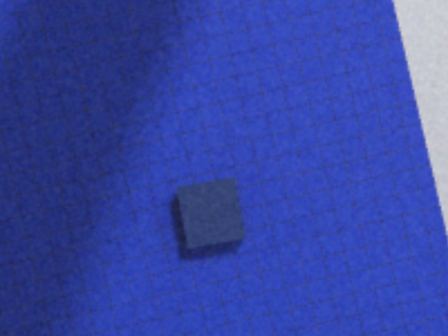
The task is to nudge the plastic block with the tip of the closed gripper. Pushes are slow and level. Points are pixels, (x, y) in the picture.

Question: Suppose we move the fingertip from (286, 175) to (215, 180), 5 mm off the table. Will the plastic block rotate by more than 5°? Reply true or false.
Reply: true
